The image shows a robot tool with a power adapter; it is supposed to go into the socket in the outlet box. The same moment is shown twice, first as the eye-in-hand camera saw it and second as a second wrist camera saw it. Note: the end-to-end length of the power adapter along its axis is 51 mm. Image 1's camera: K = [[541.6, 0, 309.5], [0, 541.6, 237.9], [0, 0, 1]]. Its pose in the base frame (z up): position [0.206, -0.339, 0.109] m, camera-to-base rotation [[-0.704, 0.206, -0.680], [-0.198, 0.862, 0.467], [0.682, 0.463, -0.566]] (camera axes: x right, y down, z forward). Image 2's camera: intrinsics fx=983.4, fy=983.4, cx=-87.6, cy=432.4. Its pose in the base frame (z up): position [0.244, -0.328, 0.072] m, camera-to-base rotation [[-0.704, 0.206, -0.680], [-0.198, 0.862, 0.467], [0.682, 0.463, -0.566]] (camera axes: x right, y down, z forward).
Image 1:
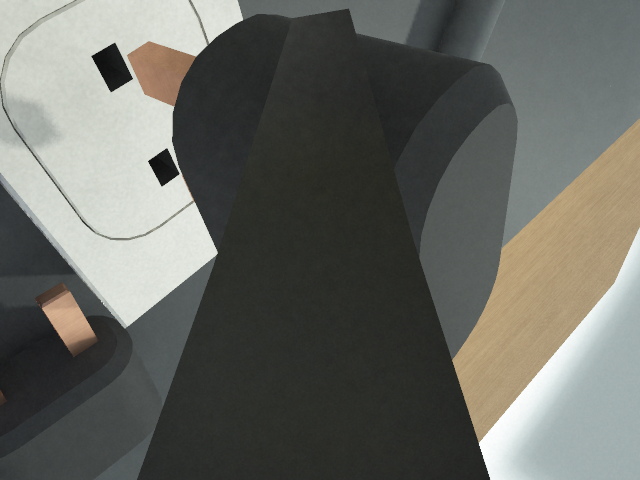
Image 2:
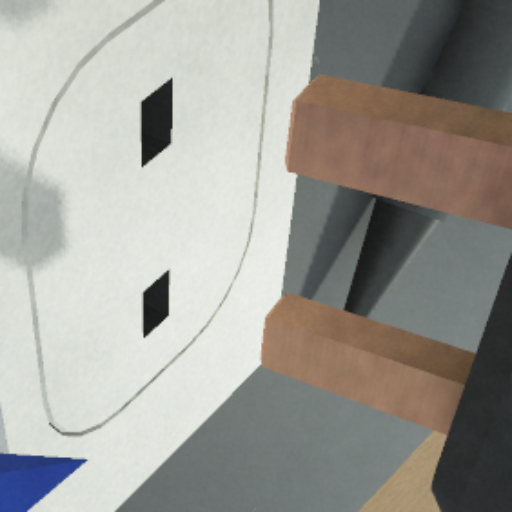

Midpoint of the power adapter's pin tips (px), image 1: [171, 129]
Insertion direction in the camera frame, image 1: [-0.68, -0.46, 0.57]
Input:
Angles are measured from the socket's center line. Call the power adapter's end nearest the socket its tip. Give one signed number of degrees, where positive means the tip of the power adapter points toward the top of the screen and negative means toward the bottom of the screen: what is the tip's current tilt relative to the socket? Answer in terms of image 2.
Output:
-5
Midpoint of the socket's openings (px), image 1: [140, 122]
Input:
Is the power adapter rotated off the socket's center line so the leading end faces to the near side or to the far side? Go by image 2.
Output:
Near side
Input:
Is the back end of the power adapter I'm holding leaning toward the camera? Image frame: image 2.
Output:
No.
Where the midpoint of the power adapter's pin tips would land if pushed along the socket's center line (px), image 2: [155, 185]
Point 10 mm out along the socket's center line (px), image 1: [170, 142]
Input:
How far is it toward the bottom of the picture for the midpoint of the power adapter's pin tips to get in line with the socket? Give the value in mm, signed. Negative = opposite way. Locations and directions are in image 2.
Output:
3.1
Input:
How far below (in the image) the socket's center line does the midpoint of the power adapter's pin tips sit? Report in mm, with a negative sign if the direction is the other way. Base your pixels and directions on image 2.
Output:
-3.1
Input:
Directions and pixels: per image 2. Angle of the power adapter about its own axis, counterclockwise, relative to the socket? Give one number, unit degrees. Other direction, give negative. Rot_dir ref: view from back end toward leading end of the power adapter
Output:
-1
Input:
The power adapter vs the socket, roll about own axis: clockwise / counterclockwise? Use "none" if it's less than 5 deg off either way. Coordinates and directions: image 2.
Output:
none
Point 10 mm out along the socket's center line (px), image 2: [245, 258]
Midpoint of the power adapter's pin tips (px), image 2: [282, 235]
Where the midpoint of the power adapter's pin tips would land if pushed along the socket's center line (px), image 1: [129, 102]
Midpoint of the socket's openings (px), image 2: [156, 221]
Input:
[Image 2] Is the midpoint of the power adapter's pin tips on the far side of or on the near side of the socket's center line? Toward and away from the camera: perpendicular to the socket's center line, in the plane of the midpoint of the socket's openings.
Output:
Near side
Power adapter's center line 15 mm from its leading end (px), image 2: [463, 288]
